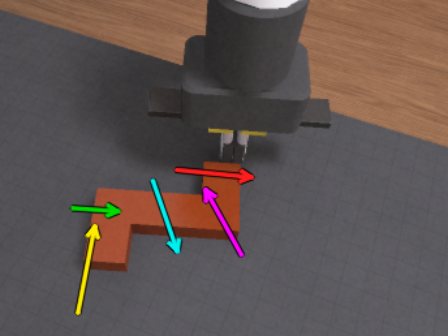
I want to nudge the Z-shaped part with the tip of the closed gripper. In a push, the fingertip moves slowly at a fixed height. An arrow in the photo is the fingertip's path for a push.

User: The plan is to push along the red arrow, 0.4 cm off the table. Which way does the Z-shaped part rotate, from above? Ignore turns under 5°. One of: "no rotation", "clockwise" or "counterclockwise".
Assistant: clockwise
